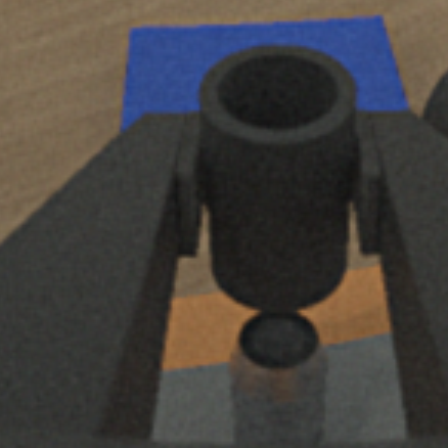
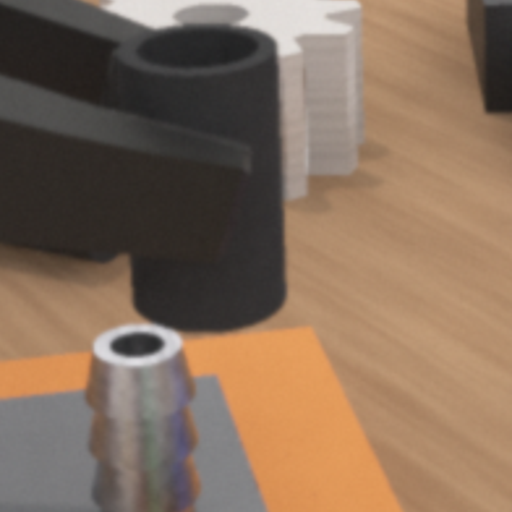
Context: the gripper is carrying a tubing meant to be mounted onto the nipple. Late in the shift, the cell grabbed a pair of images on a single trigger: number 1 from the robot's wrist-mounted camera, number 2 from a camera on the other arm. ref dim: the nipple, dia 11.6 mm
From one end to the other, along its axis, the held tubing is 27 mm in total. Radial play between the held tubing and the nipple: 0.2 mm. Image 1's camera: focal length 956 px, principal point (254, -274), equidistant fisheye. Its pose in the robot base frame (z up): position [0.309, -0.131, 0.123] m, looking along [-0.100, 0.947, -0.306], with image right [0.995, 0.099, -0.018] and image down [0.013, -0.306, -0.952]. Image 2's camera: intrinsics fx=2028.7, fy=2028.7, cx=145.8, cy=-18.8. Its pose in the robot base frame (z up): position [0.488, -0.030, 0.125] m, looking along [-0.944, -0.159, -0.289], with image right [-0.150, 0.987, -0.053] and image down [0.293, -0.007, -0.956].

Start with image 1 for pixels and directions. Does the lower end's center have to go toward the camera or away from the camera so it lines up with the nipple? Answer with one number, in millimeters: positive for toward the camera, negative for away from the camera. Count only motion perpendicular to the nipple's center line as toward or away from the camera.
8
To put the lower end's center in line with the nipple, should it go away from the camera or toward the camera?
toward
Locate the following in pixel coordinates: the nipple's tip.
(278, 338)
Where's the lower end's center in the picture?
(278, 263)
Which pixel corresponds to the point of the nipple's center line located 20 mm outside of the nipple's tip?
(277, 226)
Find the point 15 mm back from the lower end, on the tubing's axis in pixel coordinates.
(278, 174)
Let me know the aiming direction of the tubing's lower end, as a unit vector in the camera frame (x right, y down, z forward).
[0.02, 0.95, 0.31]
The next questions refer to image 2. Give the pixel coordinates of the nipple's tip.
(137, 344)
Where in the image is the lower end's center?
(209, 299)
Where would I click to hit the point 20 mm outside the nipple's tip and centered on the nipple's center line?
(126, 162)
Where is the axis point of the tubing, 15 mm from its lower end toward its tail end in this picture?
(202, 161)
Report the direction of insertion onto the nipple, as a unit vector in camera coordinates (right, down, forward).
[0.05, 0.96, 0.29]
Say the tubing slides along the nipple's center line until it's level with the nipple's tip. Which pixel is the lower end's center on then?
(211, 343)
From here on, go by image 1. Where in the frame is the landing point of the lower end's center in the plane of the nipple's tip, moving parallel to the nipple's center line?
(279, 288)
